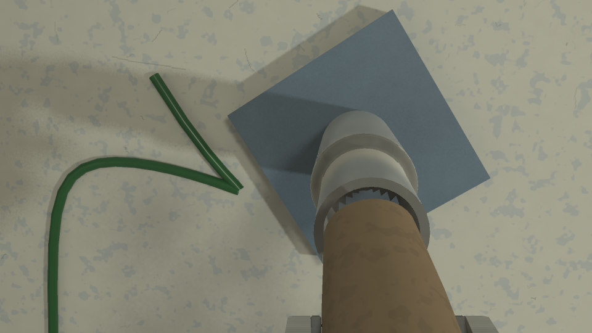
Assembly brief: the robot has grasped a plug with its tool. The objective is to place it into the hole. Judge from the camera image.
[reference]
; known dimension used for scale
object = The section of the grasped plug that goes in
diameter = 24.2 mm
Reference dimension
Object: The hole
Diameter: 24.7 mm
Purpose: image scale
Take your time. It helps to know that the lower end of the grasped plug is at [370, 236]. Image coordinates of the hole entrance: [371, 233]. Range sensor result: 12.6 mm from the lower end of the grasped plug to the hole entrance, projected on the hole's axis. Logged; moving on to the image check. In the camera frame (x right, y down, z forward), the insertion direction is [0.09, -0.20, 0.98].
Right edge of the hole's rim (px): [419, 226]
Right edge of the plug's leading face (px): [416, 229]
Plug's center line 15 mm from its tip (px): [379, 283]
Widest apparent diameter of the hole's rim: 97 px
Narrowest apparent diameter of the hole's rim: 91 px
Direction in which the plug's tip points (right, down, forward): [0.00, -0.53, 0.85]
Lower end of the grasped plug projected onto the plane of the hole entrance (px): [367, 219]
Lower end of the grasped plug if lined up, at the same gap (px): [374, 251]
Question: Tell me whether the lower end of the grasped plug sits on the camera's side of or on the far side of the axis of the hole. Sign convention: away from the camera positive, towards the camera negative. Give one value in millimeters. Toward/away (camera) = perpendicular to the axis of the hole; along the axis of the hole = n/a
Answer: -3.8
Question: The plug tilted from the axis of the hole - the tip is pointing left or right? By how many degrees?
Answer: 1° left
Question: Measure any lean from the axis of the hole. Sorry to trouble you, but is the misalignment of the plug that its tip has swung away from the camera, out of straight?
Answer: No
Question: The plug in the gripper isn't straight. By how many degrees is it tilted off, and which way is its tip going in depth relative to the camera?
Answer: 21°, tip toward the camera
